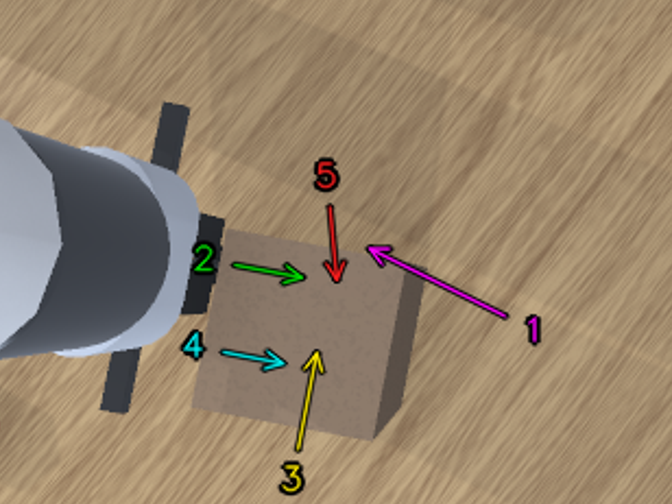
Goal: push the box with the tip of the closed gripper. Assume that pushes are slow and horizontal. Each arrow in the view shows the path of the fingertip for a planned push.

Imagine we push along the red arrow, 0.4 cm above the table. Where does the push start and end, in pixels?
From (330, 206) to (336, 280)

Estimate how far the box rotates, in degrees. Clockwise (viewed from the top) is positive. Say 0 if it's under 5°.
0
